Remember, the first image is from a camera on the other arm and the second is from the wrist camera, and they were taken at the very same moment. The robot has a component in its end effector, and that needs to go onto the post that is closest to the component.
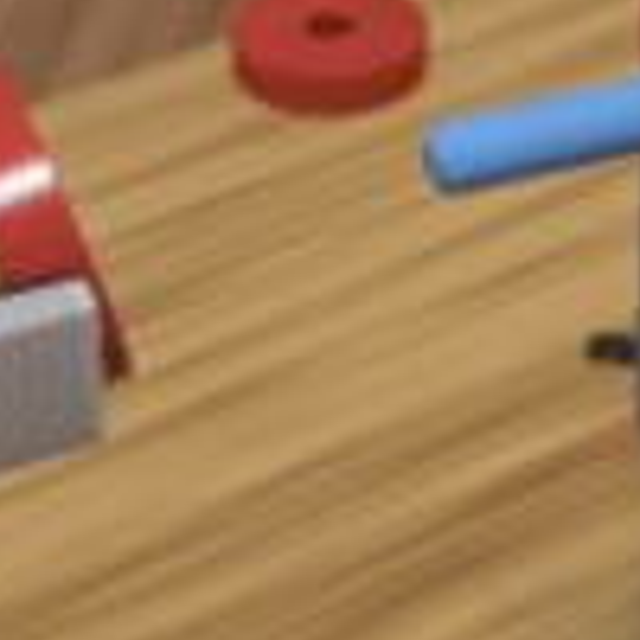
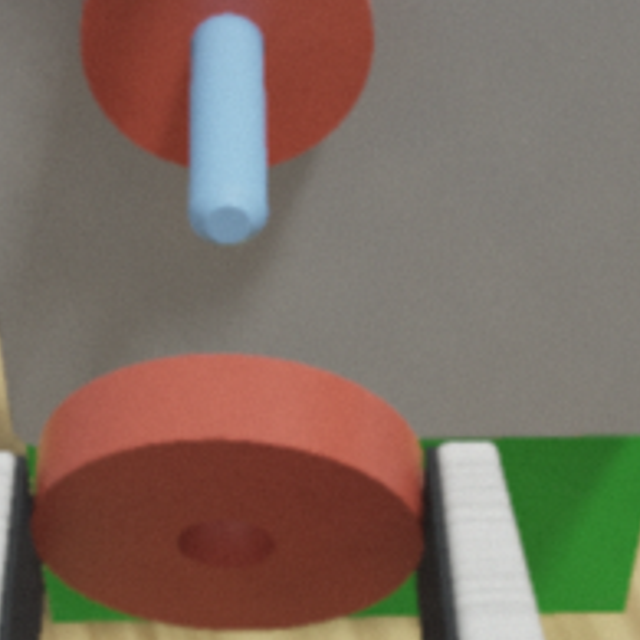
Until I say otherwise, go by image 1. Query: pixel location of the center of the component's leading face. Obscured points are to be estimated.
(66, 220)
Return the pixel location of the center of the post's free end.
(429, 163)
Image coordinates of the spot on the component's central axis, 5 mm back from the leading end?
(14, 241)
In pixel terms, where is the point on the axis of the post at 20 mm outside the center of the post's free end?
(229, 209)
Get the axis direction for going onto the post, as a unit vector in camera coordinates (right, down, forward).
[0.85, -0.23, 0.48]
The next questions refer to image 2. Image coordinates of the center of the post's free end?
(227, 224)
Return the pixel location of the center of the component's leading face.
(230, 463)
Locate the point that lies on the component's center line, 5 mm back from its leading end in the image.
(227, 516)
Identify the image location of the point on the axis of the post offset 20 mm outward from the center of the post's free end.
(228, 365)
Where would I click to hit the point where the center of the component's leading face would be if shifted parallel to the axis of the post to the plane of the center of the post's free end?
(228, 198)
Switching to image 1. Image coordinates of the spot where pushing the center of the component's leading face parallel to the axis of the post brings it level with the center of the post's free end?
(430, 138)
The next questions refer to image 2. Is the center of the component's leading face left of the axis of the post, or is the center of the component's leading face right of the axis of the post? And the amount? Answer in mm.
Right, 0.1 mm
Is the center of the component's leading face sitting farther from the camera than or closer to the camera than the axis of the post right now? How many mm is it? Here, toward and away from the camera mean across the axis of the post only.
Closer, 3.0 mm
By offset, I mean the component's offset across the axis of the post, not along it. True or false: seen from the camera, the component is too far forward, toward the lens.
True
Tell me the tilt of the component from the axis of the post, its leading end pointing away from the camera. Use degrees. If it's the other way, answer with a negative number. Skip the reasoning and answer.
-14
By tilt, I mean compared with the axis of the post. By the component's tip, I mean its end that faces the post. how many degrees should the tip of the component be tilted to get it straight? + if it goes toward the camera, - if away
-14°
